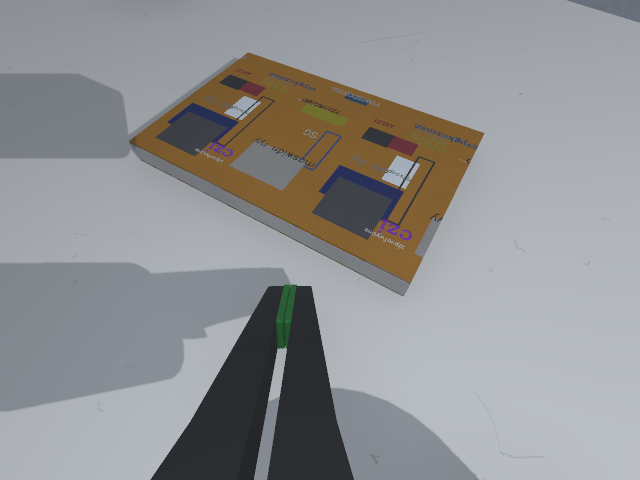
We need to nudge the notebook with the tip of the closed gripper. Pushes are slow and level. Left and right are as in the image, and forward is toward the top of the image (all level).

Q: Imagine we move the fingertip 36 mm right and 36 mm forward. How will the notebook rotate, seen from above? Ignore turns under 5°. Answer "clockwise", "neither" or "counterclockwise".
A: counterclockwise

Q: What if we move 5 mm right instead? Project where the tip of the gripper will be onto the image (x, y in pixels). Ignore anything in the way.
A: (306, 296)

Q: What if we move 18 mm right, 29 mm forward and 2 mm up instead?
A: (339, 223)
